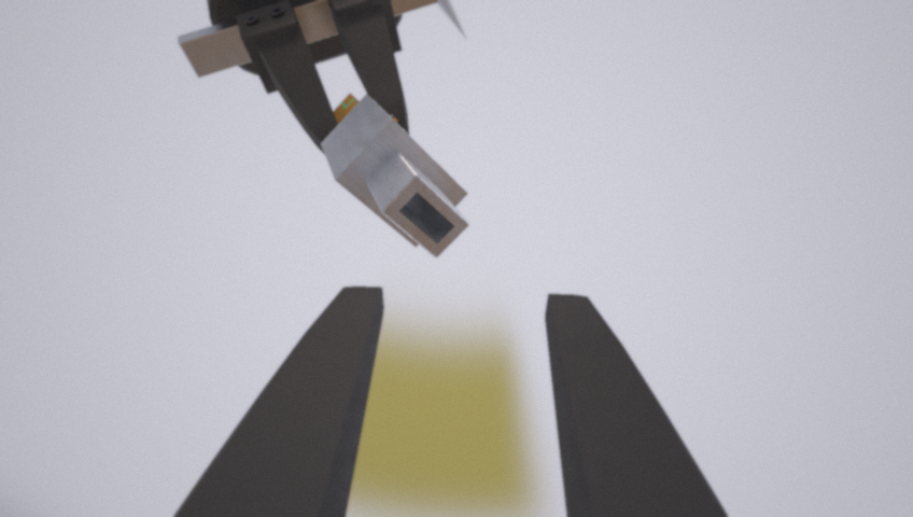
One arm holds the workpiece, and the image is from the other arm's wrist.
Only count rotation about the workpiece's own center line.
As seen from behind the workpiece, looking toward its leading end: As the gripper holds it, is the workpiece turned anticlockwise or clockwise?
clockwise

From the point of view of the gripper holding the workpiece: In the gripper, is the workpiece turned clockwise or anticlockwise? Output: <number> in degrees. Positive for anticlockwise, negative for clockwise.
-28

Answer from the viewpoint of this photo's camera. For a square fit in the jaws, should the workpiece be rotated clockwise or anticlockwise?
clockwise
